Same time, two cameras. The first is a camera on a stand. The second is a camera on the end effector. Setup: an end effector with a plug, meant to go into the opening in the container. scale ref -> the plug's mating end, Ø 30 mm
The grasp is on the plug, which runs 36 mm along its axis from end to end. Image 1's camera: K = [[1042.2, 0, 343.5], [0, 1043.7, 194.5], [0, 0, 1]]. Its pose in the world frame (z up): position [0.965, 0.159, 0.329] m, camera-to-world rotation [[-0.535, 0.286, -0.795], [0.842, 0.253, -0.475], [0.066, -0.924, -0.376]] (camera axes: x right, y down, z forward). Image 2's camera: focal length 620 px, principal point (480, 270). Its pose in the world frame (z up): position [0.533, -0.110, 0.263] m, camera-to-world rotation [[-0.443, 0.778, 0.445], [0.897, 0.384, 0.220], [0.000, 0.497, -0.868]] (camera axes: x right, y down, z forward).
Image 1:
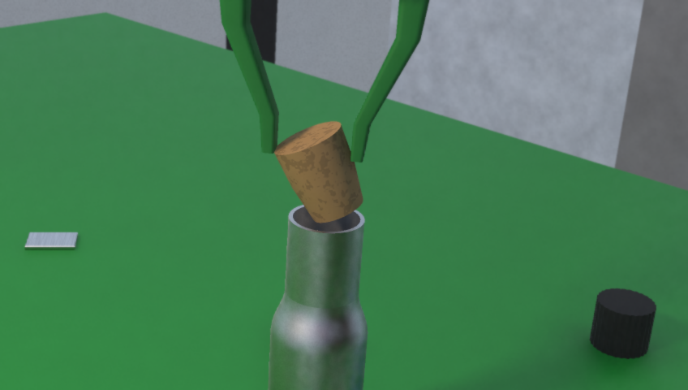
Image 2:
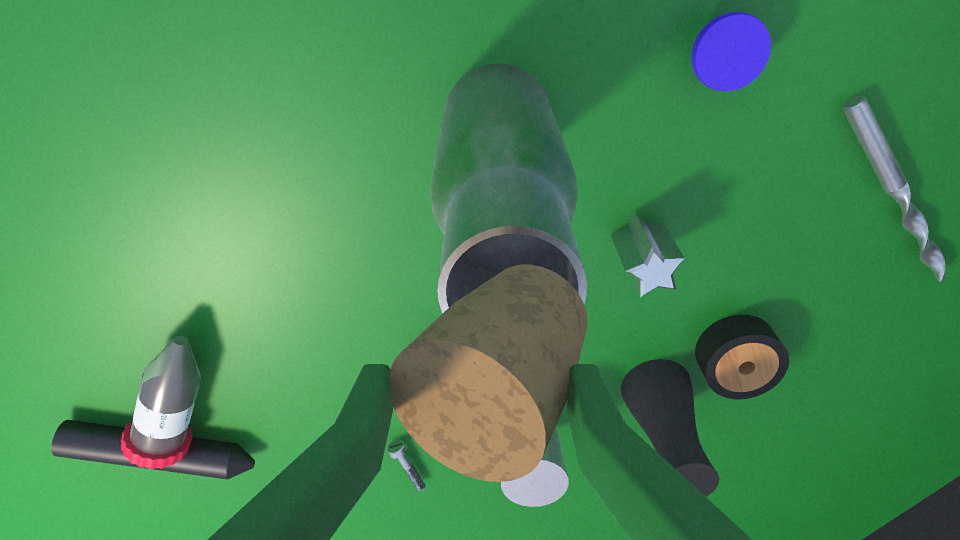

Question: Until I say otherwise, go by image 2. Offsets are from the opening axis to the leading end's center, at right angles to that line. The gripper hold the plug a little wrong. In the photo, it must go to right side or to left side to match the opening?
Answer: Left side
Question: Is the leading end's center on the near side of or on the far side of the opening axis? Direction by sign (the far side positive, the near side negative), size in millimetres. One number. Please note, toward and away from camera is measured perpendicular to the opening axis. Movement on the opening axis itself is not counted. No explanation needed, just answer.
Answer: 2
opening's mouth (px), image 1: (326, 217)
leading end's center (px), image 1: (338, 209)
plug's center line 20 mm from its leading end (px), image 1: (321, 170)
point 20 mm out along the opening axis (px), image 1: (329, 176)
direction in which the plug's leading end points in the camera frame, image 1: [0.37, 0.87, 0.32]
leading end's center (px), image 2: (535, 312)
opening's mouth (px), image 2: (512, 293)
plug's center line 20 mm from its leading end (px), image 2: (499, 363)
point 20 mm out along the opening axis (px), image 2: (516, 345)
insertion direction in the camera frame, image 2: [0.00, -0.50, 0.87]
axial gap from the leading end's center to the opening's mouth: 5 mm
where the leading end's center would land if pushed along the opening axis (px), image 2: (534, 299)
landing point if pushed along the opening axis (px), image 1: (337, 220)
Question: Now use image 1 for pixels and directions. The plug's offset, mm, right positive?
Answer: 5 mm
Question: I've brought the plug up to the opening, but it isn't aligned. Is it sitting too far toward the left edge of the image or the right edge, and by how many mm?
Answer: The right edge, 5 mm
